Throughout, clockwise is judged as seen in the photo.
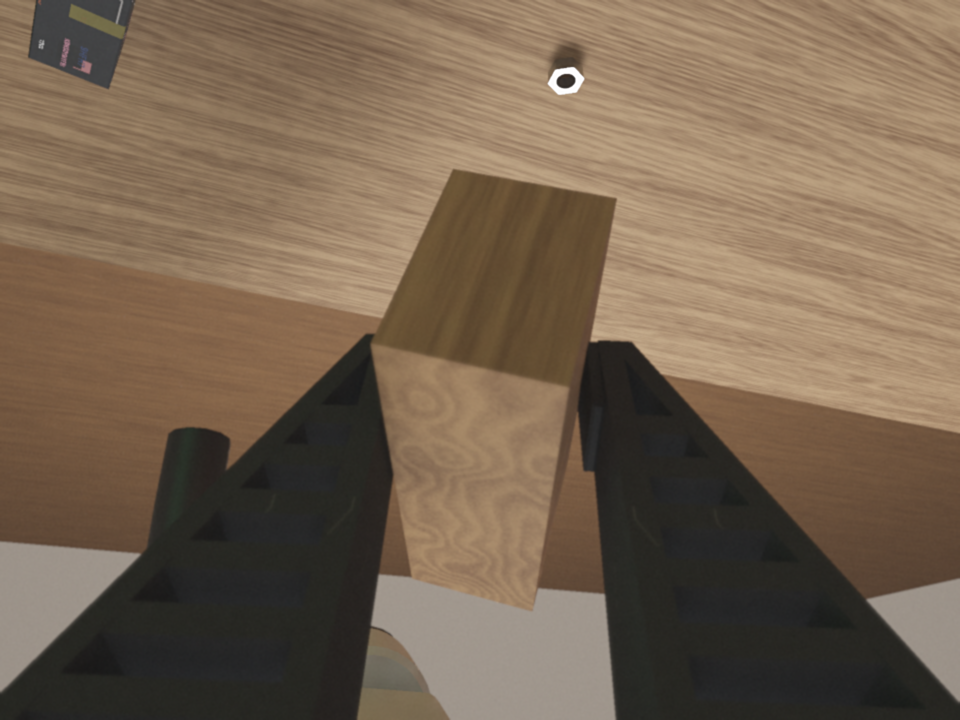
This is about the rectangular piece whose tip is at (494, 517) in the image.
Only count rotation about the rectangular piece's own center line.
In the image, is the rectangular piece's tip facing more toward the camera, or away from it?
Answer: away
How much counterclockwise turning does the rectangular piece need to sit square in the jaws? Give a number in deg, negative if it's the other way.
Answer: 13
